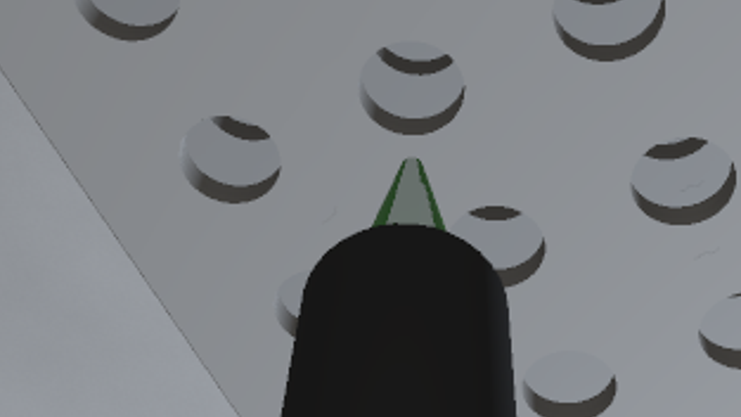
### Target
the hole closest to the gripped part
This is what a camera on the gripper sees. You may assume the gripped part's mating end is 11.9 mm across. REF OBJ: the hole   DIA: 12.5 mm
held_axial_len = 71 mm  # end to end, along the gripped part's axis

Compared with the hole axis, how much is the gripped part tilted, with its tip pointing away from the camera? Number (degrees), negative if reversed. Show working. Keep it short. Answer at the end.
If it were straight, the gripped part would be seen about 32° from end-on
It's seen about 27° from end-on
Its tail end leans 32 - 27 = 5° towards the camera, so its tip points away from the camera
Answer: 5
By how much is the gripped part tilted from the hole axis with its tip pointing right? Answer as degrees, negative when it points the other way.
-1
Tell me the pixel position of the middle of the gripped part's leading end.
(412, 167)
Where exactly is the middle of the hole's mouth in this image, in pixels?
(411, 89)
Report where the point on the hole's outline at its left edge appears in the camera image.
(358, 83)
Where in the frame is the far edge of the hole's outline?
(406, 135)
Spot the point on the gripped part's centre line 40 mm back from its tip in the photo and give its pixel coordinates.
(400, 387)
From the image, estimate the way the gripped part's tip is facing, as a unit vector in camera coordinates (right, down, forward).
[0.04, -0.44, 0.90]
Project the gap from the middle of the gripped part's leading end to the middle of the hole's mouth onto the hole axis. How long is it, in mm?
15.5 mm
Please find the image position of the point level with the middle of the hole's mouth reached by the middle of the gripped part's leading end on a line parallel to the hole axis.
(419, 98)
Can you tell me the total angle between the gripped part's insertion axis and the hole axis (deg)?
5 degrees
